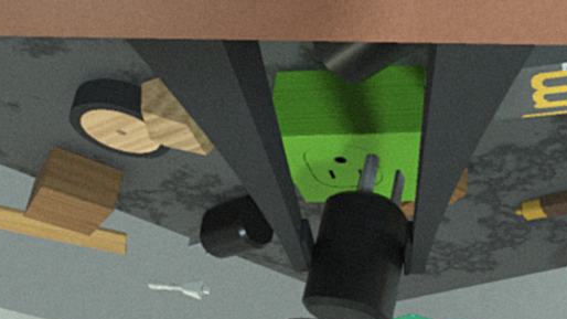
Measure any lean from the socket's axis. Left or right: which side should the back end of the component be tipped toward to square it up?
Right
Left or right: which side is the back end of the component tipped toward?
Left
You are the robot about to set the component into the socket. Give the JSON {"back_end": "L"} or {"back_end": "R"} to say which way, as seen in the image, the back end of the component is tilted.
{"back_end": "L"}
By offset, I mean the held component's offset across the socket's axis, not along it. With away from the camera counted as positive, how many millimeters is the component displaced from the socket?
-38.9 mm
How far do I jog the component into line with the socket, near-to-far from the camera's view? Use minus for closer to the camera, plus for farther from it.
+38.9 mm
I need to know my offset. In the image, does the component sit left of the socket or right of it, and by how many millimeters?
Right of it, 12.6 mm
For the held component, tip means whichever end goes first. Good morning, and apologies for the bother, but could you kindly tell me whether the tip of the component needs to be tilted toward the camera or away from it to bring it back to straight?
Away
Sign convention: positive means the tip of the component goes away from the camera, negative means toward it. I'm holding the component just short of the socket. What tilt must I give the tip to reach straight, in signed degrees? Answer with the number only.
2
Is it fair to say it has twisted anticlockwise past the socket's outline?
Yes
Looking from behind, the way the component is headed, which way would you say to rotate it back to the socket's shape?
Clockwise.
